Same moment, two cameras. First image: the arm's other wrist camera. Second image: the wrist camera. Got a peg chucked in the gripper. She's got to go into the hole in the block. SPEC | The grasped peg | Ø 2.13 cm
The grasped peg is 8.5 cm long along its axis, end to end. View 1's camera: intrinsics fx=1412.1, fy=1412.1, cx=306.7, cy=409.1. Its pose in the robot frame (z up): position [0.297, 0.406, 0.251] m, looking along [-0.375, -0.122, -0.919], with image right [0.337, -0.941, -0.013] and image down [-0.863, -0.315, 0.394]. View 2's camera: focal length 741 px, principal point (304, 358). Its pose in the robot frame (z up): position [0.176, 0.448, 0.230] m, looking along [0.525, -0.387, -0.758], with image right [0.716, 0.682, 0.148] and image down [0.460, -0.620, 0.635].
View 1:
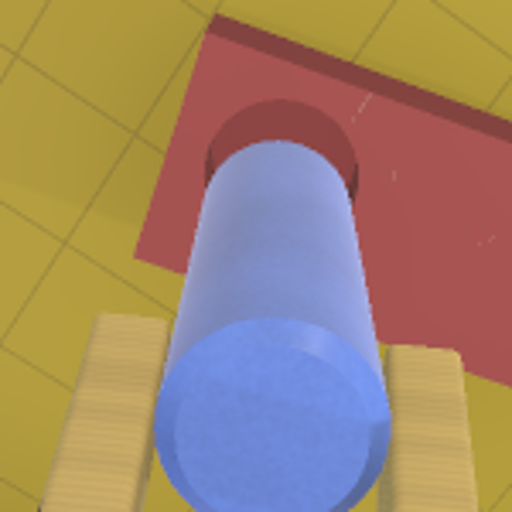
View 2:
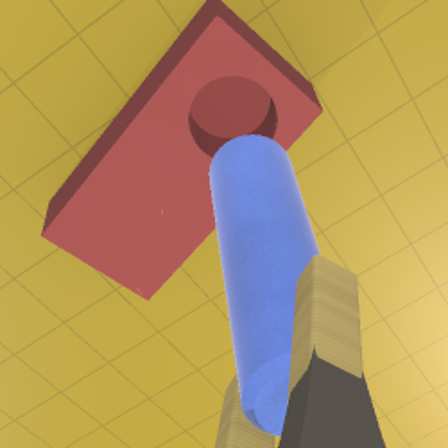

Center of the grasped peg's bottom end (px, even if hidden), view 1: (276, 211)
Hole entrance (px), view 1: (281, 177)
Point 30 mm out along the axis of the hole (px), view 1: (275, 227)
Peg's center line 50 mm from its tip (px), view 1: (274, 317)
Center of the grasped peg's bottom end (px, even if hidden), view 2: (250, 170)
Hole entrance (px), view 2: (233, 120)
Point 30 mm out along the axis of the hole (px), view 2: (242, 166)
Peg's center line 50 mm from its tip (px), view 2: (276, 284)
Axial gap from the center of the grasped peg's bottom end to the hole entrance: 29.9 mm
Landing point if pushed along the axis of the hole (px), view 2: (240, 124)
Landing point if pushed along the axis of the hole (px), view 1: (282, 163)

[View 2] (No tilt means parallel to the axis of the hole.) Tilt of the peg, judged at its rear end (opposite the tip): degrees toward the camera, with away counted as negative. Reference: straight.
-2°

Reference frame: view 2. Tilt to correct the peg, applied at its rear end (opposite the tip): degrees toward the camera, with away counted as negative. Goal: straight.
2°

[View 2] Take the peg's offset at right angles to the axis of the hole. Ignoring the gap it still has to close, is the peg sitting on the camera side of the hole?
No

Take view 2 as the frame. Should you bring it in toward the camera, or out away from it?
In toward the camera
